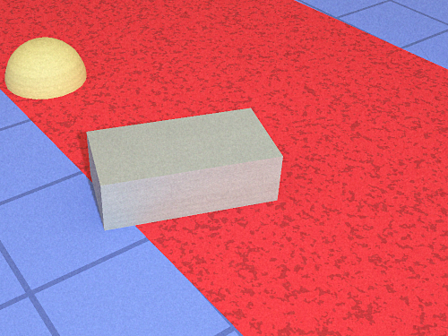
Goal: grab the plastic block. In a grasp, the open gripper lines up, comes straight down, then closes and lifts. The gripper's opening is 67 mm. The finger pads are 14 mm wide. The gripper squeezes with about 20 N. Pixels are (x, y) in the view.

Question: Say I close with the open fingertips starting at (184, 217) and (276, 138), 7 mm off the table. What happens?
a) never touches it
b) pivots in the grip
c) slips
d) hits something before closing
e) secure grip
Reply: c
